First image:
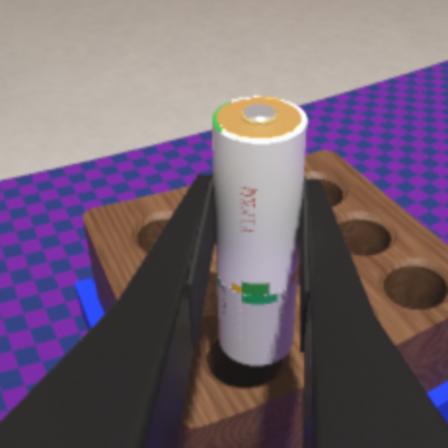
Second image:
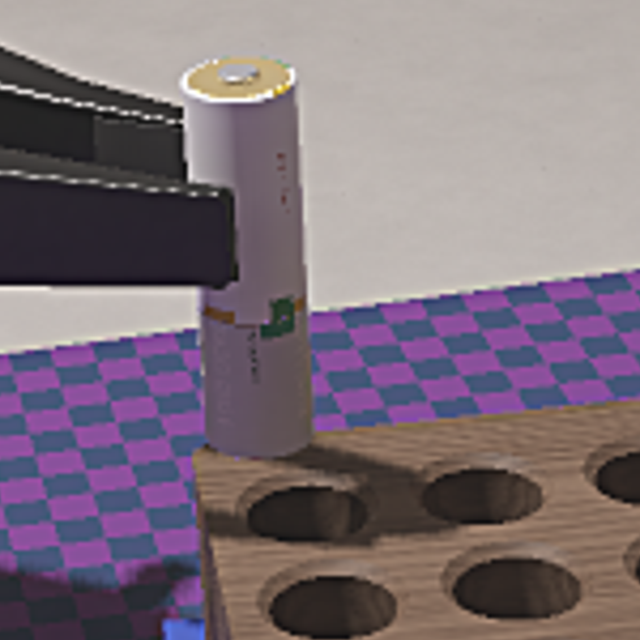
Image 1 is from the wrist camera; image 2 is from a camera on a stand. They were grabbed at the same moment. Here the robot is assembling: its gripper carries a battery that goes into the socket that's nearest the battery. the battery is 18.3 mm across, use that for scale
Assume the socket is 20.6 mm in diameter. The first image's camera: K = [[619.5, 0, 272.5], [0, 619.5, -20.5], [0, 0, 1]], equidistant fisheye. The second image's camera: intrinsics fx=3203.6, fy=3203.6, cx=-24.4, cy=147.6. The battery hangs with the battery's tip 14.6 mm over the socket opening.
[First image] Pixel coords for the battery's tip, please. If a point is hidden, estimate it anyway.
(256, 338)

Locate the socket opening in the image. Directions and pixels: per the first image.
(244, 354)

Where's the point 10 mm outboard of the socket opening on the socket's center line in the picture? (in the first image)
(244, 331)

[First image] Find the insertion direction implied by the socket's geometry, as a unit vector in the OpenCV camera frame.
[-0.02, 0.96, 0.28]

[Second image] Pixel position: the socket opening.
(306, 506)

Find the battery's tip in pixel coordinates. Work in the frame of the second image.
(260, 434)

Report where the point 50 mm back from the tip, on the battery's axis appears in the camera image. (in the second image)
(243, 163)

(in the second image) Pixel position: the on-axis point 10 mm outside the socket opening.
(303, 454)

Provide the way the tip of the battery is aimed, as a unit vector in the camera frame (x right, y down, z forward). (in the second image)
[0.09, 0.91, 0.40]

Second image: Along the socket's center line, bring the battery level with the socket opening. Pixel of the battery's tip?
(264, 509)

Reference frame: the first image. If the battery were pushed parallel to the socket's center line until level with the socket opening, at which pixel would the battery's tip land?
(256, 372)

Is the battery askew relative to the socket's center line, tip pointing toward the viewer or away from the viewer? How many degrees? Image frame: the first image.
0.0°

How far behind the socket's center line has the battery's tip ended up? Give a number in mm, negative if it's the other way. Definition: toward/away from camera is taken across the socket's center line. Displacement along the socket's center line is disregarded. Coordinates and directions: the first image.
-6.4

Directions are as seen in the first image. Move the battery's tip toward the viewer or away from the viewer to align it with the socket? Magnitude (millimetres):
away, 6.4 mm

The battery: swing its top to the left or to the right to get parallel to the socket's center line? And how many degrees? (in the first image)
0.0°
